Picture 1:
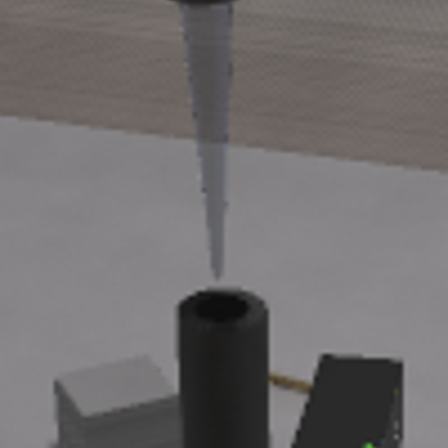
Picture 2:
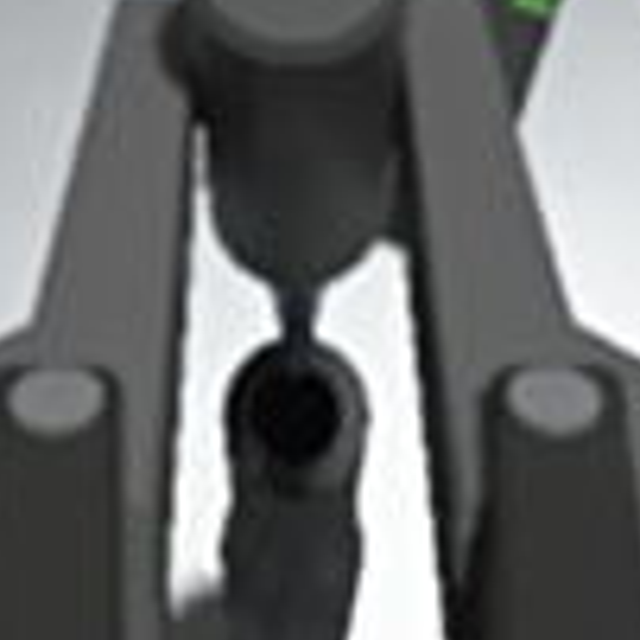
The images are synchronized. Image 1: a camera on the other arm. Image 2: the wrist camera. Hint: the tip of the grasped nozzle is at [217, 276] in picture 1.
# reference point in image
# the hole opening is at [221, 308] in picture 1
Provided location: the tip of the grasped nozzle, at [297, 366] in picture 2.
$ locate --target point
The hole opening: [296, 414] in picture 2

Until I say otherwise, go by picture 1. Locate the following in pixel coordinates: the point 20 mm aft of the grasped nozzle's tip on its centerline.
[213, 167]
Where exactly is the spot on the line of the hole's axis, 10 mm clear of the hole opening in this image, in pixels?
[220, 255]
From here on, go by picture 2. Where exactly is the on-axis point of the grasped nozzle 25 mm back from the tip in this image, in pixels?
[297, 292]
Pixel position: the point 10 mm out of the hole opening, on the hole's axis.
[297, 391]
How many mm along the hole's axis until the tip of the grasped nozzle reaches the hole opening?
4 mm
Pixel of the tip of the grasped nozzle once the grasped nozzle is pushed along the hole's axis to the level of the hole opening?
[297, 376]
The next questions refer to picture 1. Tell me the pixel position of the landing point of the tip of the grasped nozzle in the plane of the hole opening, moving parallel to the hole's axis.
[218, 298]
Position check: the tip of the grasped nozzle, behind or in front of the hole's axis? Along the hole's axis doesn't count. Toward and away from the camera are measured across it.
Behind
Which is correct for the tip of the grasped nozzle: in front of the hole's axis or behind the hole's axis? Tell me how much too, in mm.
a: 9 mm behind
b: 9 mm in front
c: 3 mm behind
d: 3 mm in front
c
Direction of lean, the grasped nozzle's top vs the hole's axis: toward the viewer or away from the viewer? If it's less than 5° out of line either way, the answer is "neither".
neither
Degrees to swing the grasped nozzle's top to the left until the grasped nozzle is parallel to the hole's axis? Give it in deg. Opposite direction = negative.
-1
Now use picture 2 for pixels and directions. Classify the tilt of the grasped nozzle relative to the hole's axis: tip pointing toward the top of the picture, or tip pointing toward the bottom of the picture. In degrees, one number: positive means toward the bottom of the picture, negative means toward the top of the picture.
+1
